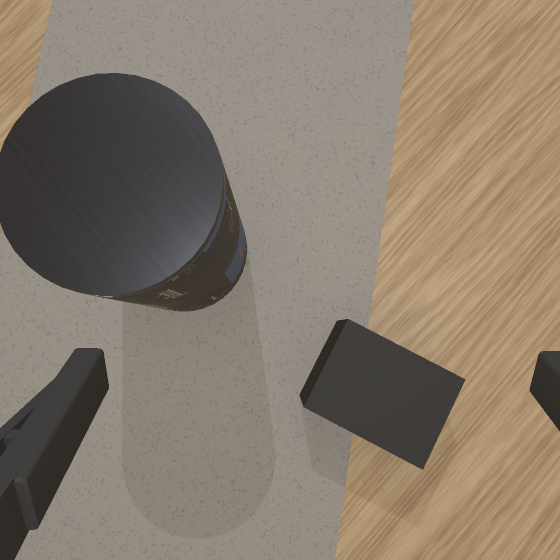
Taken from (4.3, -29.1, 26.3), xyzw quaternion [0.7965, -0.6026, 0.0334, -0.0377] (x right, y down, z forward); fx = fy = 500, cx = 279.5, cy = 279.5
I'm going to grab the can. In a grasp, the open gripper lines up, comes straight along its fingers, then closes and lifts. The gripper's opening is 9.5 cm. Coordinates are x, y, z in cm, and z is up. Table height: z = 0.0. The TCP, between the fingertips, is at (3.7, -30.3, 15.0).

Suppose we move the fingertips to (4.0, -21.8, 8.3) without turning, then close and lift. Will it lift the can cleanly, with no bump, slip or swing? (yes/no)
no

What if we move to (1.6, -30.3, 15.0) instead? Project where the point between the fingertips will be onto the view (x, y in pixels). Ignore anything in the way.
(295, 464)
